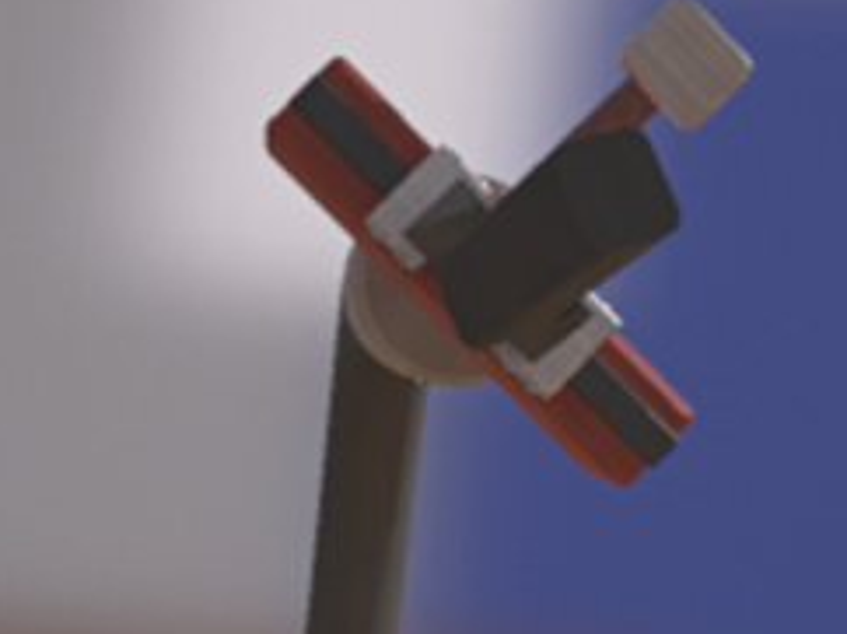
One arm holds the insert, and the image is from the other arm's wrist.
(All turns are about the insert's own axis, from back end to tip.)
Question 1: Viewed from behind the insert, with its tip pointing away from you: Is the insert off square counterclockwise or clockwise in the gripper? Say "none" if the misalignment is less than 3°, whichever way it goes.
counterclockwise

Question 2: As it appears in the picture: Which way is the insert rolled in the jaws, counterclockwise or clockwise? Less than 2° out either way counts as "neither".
clockwise
